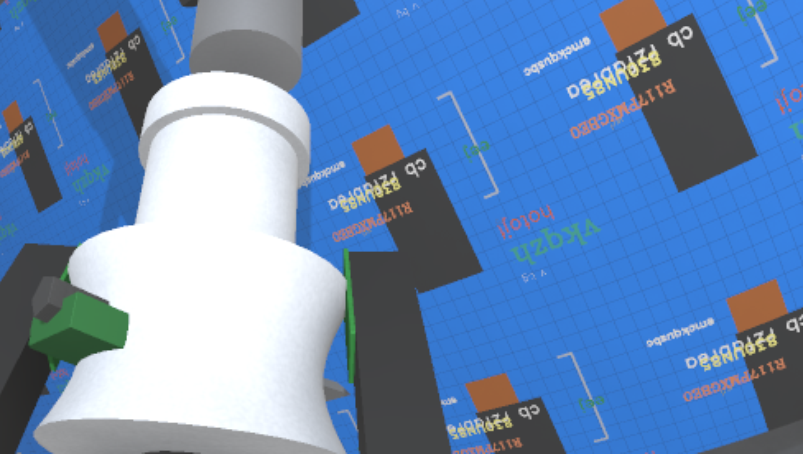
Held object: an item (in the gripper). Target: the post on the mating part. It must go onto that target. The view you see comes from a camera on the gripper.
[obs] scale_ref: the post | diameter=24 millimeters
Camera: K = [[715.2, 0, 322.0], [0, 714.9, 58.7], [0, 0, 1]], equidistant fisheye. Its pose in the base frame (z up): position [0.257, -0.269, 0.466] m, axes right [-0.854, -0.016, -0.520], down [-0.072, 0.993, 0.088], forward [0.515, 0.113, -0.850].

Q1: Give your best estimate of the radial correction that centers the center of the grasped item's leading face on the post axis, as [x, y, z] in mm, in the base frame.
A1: [-4.4, -3.3, 0.8]
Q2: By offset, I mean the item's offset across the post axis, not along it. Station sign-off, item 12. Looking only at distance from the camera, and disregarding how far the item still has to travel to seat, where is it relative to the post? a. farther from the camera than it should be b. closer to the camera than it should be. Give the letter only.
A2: a
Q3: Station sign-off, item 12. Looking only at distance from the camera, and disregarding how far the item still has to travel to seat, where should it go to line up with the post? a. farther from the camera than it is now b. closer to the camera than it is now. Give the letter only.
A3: b
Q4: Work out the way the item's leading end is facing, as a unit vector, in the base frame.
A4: [0.41, -0.62, -0.67]
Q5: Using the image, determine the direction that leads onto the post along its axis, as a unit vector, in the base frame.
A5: [0.40, -0.68, -0.62]
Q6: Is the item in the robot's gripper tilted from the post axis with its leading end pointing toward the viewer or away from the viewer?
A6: away
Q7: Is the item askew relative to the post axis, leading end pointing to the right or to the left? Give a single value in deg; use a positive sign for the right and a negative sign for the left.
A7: 2
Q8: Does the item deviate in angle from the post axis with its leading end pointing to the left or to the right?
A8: right
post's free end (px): (245, 68)
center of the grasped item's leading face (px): (227, 128)
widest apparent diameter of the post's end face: 113 px
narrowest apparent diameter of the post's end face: 73 px
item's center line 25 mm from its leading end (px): (215, 232)
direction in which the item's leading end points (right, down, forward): [0.01, -0.71, 0.71]
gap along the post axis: 12.3 mm
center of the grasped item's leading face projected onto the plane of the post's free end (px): (231, 81)
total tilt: 4 deg
